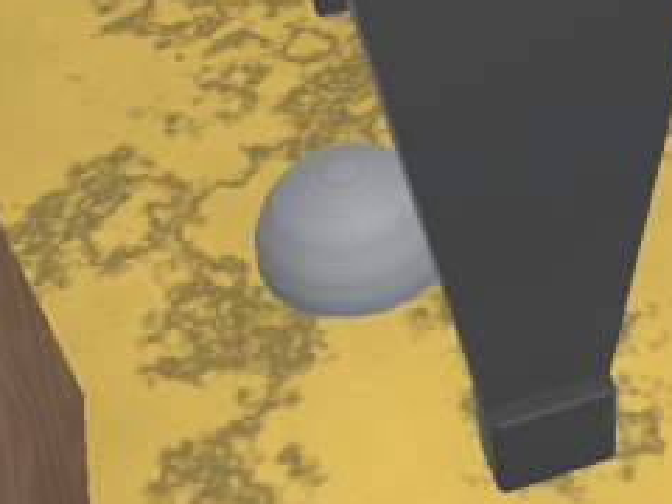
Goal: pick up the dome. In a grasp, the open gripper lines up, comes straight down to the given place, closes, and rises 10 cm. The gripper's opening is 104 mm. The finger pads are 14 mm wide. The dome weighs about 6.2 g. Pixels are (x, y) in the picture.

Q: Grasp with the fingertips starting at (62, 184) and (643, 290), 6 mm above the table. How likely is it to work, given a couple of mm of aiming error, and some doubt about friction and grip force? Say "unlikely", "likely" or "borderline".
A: borderline
